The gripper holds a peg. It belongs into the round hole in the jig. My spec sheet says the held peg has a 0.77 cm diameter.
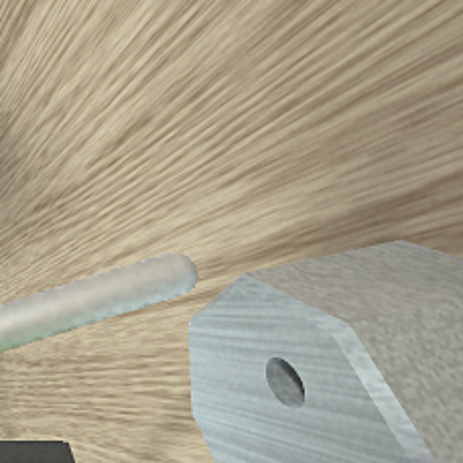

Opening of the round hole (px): (284, 382)
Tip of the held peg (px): (192, 267)
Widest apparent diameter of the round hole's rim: 57 px
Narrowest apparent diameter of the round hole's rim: 31 px
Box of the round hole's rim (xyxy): [265, 357, 304, 409]
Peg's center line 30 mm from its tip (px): (35, 317)
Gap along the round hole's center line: 2.9 mm
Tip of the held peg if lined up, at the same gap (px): (267, 386)
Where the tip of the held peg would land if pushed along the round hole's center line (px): (208, 264)
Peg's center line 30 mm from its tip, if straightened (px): (29, 302)
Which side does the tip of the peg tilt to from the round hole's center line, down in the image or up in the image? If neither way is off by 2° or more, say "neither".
Up
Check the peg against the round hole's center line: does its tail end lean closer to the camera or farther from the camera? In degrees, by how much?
Closer, 1°
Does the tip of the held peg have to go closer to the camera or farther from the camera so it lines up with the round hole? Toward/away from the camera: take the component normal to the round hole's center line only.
Closer
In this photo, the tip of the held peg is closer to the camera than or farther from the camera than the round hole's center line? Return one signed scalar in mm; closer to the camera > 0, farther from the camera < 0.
-7.7
